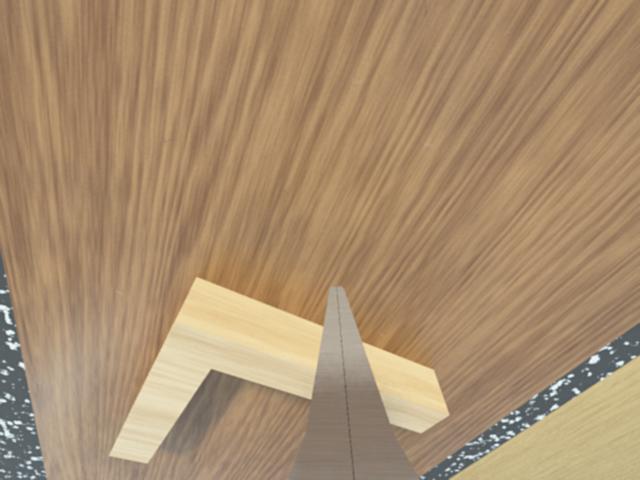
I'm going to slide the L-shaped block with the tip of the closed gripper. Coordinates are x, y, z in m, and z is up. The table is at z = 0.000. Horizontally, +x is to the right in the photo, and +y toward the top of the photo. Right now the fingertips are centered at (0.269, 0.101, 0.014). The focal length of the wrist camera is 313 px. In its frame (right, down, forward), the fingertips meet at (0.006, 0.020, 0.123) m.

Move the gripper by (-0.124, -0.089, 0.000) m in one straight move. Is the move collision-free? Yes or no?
No

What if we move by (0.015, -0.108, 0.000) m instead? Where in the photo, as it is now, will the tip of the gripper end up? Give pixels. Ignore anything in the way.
(355, 426)
